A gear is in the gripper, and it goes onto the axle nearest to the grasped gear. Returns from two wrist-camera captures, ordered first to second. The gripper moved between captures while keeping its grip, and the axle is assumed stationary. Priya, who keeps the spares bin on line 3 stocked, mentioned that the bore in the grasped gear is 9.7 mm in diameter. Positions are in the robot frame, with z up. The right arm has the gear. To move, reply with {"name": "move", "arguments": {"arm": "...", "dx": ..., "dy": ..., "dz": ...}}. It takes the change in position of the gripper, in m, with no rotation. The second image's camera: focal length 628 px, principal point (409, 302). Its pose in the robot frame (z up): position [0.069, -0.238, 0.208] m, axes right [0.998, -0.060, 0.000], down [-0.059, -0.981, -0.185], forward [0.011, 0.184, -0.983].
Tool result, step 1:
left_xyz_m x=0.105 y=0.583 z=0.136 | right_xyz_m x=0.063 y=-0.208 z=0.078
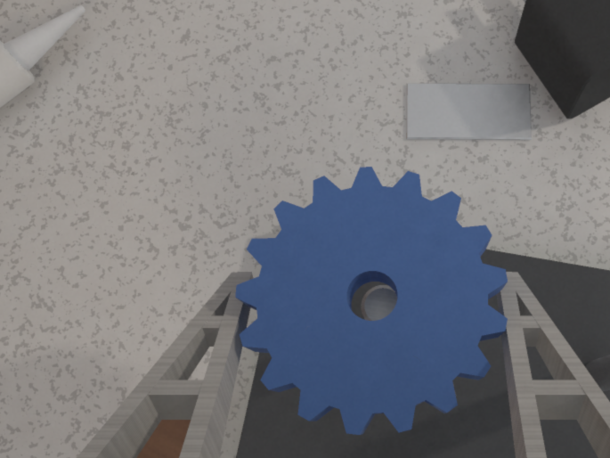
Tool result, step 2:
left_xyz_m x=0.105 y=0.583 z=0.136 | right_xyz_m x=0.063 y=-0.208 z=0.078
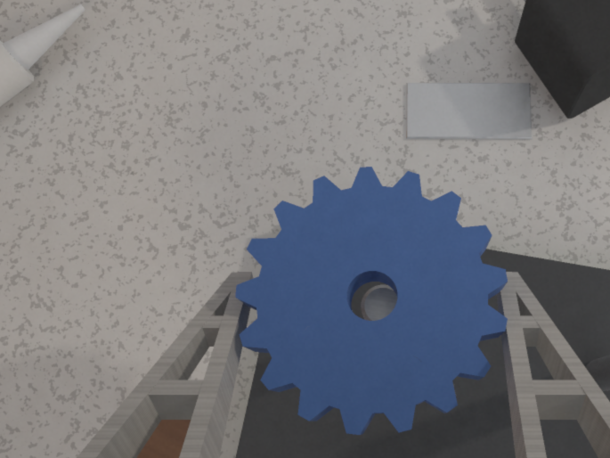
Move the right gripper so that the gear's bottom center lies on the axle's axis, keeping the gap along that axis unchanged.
{"name": "move", "arguments": {"arm": "right", "dx": 0.002, "dy": 0.000, "dz": 0.000}}
